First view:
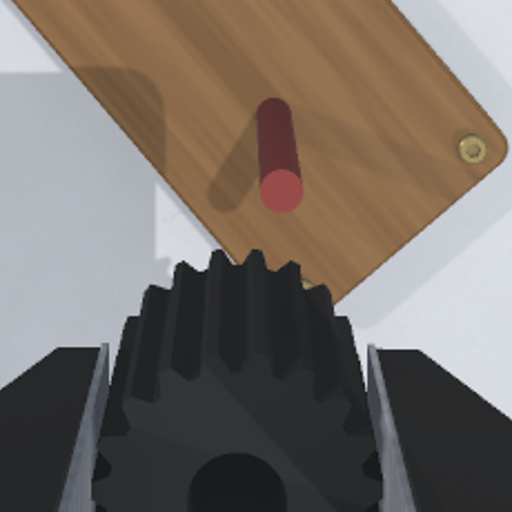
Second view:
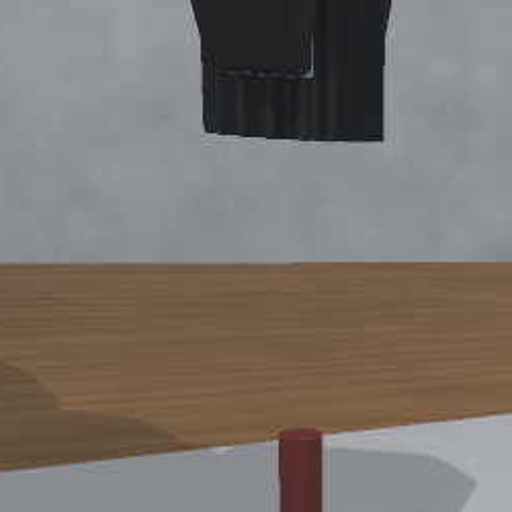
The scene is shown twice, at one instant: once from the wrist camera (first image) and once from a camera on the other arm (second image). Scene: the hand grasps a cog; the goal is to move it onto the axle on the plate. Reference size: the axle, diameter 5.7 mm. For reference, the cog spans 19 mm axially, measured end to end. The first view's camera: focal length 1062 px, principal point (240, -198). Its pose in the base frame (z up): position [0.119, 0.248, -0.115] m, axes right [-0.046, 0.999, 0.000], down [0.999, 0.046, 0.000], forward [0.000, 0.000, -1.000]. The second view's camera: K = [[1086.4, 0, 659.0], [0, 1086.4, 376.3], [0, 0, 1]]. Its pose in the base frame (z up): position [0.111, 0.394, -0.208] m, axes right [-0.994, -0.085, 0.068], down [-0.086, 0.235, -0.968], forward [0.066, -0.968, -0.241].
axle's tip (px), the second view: (300, 434)
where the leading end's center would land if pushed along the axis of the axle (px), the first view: (238, 207)
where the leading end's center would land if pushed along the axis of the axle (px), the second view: (299, 421)
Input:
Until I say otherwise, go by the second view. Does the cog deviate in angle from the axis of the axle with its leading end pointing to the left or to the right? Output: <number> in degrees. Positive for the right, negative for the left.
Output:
0
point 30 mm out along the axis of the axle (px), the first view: (292, 297)
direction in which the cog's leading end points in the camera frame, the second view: [-0.07, 0.97, 0.24]
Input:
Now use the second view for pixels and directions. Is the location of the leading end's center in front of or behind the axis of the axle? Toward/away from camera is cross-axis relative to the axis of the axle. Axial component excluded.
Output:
behind
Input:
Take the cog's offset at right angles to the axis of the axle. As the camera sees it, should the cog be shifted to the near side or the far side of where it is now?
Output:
the near side
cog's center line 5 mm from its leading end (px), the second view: (295, 97)
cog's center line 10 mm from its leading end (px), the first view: (237, 433)
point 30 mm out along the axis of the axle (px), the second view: (297, 215)
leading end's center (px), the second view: (296, 136)
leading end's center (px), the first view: (237, 369)
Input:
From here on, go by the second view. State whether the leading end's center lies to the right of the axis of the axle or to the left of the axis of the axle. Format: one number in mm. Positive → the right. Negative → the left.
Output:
-0.1
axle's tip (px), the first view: (281, 191)
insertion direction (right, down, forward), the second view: [-0.07, 0.97, 0.24]
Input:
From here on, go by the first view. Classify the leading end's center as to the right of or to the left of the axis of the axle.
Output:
left
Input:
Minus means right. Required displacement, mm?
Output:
-5.8 mm
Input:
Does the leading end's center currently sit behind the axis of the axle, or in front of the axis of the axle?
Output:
behind
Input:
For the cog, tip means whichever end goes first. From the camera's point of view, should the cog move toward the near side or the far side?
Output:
Toward the near side.
